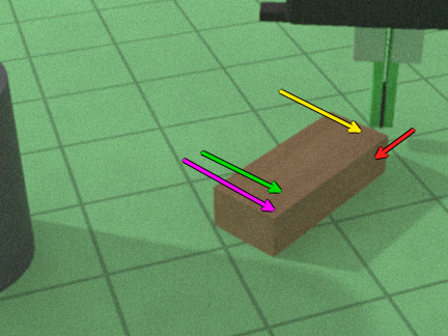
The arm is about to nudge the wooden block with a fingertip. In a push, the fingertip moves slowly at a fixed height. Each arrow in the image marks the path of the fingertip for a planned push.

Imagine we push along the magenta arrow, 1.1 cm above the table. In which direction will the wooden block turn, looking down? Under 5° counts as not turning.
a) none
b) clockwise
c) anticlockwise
c

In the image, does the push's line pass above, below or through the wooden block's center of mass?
Below it

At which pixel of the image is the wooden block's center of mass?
(303, 179)

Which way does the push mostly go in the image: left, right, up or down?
right

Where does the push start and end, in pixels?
From (184, 160) to (272, 209)
